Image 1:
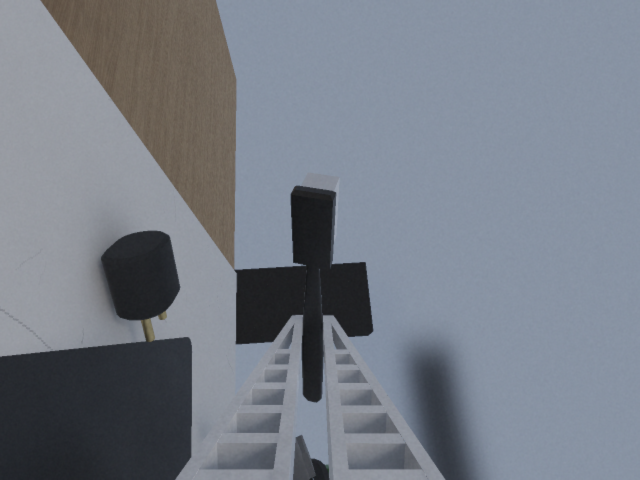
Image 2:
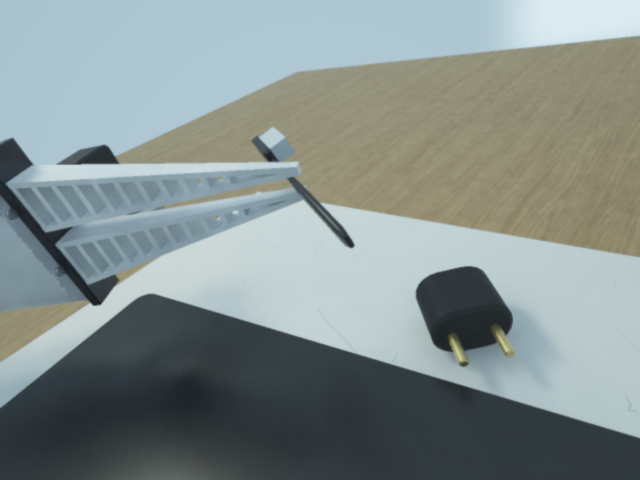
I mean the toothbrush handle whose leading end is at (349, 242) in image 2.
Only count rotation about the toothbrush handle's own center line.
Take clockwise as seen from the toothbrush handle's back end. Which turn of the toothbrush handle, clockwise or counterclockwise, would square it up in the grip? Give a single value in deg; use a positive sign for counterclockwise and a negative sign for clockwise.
14
